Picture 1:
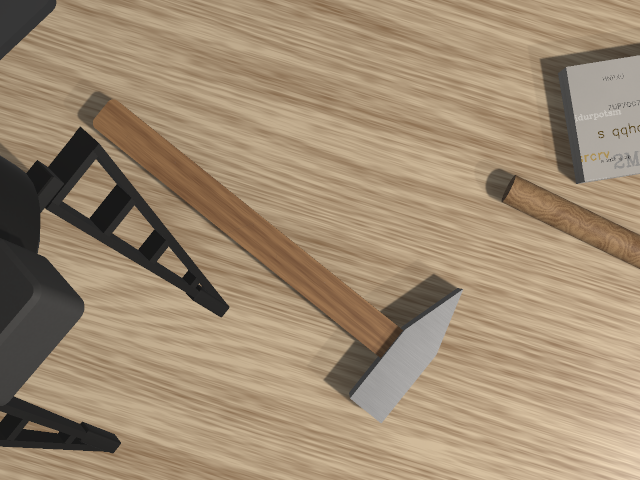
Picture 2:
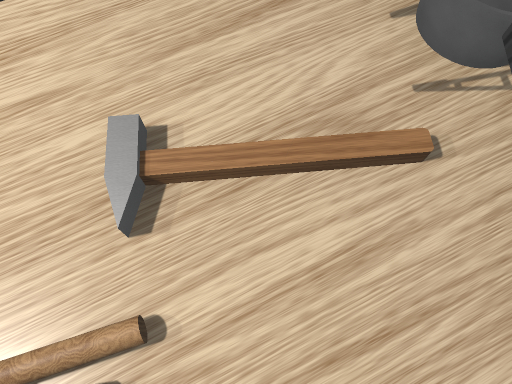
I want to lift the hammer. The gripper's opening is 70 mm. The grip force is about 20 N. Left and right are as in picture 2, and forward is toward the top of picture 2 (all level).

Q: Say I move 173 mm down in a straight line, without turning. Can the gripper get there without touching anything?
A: No.
